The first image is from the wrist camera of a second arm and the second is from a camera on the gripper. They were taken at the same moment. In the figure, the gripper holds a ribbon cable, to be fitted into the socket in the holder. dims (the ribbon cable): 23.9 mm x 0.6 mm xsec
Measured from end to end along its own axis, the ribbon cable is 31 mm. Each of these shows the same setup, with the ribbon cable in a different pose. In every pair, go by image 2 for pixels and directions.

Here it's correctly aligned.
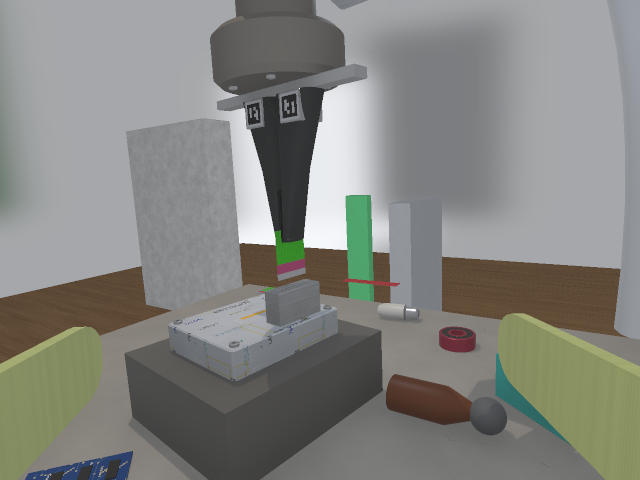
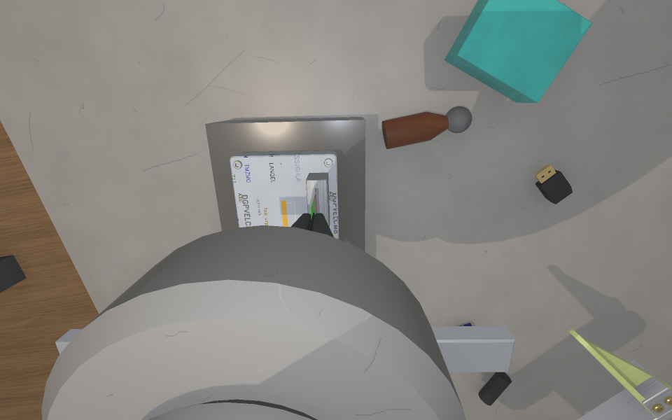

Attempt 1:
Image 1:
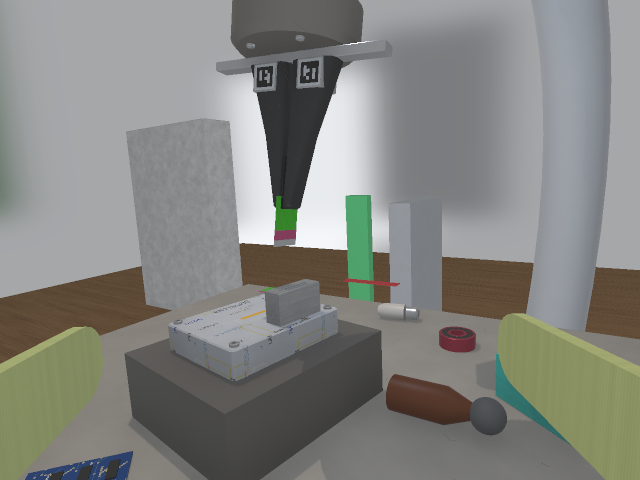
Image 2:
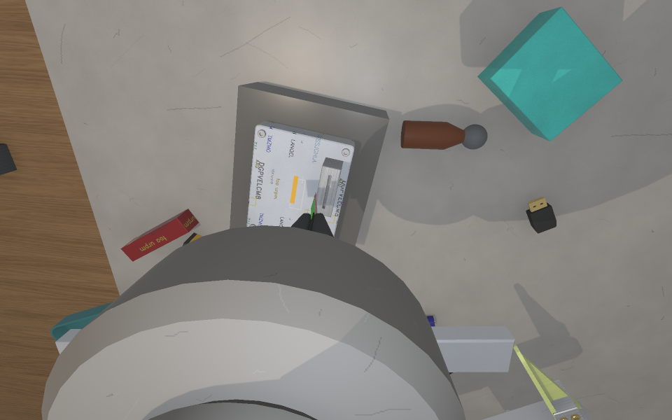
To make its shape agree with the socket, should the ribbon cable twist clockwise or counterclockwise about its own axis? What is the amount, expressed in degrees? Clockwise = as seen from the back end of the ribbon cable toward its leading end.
Clockwise, 13°
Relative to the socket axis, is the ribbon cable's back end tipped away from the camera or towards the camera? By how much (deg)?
Towards, 7°
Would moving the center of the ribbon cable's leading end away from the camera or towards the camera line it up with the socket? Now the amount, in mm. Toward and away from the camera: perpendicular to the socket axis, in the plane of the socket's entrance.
Towards, 2.5 mm
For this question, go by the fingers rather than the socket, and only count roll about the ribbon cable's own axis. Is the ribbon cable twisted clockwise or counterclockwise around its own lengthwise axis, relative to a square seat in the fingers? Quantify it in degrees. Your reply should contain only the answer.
0°
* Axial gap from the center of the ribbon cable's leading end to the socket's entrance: 26.5 mm

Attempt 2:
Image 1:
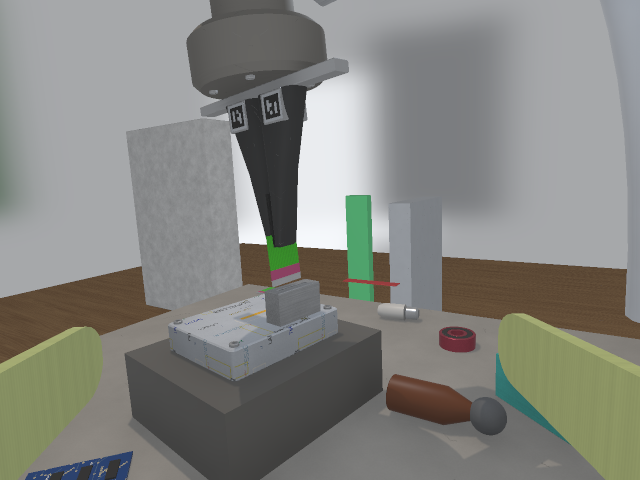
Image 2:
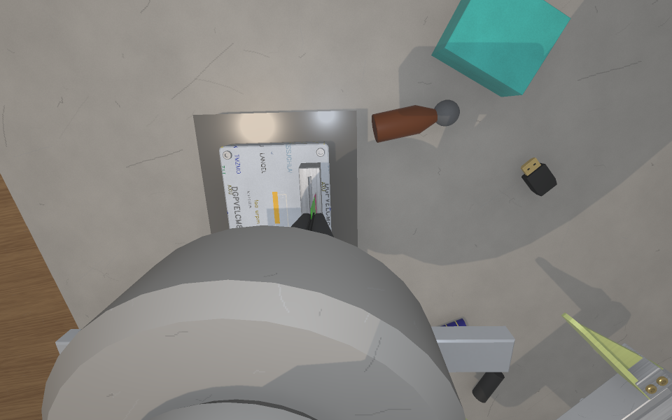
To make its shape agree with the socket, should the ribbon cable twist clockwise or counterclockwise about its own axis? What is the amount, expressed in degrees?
0°
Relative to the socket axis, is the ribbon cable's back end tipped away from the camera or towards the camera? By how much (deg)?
Away, 3°
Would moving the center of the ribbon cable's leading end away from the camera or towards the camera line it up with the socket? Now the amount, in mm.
Towards, 7.1 mm
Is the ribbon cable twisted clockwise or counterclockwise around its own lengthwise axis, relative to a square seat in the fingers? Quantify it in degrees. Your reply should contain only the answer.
0°
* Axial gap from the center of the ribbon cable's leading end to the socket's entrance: 4.7 mm

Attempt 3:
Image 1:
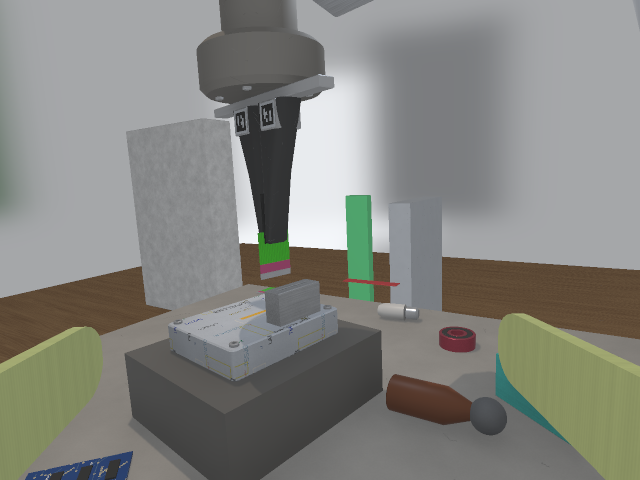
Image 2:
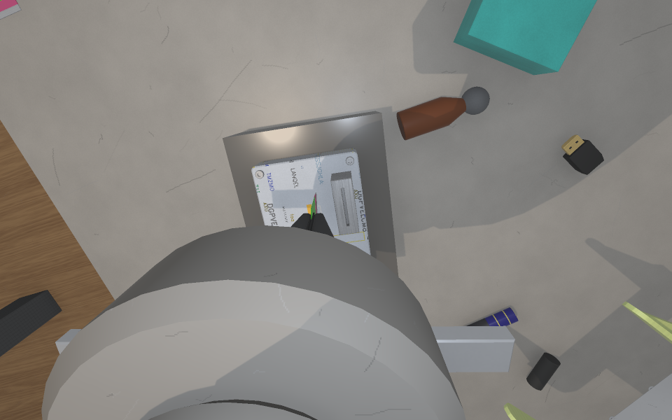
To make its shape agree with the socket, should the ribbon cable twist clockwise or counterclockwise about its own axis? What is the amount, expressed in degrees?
Counterclockwise, 7°
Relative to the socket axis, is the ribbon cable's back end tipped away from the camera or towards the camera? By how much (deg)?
0°
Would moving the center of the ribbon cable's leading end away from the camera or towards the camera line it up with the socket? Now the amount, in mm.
Towards, 3.0 mm
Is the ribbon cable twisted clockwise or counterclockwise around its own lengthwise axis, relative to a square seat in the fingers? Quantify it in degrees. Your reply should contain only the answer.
0°
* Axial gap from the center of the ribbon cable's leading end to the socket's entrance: 3.6 mm

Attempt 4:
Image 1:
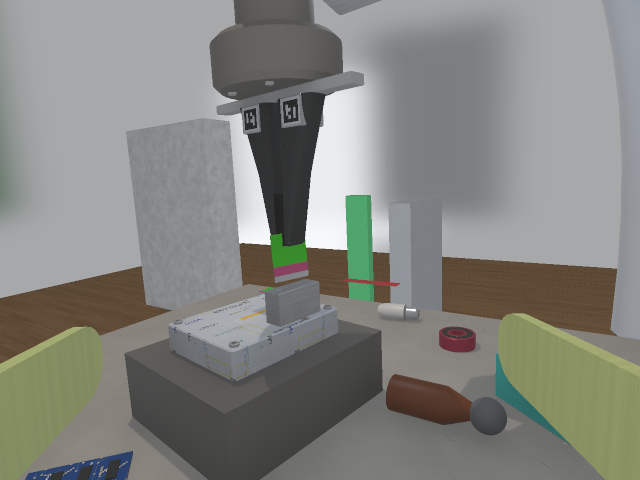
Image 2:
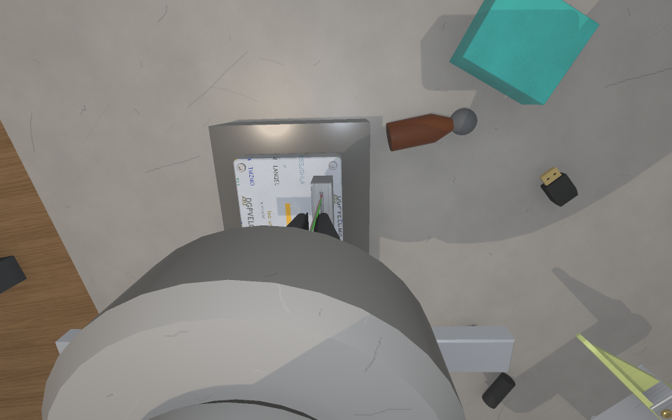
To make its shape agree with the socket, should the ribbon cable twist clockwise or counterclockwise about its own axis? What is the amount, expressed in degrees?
Counterclockwise, 20°
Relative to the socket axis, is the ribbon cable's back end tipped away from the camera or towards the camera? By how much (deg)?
Away, 3°
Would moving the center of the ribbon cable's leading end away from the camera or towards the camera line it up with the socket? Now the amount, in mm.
Away, 1.9 mm
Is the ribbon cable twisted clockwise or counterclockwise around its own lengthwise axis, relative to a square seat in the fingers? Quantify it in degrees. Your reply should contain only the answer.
Clockwise, 20°
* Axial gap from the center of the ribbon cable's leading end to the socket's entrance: 3.4 mm

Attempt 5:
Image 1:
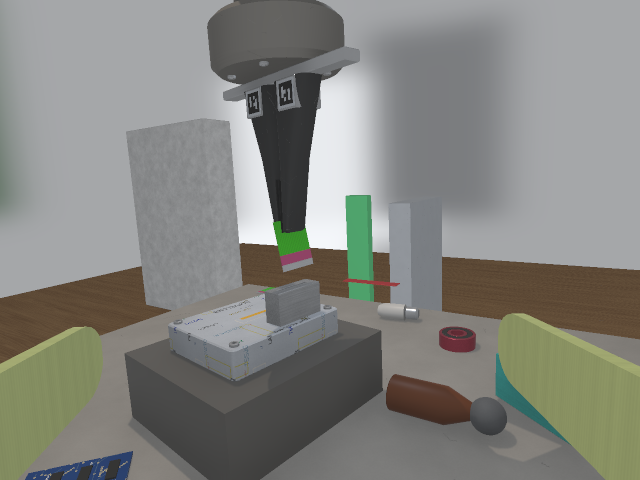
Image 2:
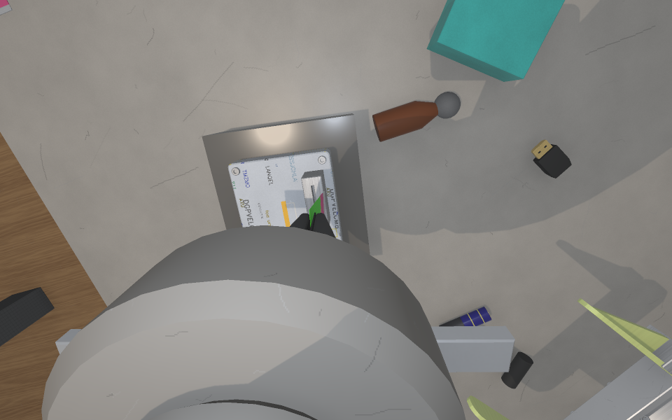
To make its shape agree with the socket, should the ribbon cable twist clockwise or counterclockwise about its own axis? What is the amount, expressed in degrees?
Counterclockwise, 6°
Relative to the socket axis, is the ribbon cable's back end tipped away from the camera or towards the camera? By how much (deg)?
Away, 5°
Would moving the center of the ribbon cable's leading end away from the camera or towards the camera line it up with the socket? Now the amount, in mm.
Away, 2.1 mm
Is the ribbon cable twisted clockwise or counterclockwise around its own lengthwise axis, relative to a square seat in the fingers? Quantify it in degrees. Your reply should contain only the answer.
0°
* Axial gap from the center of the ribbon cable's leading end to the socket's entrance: 12.9 mm
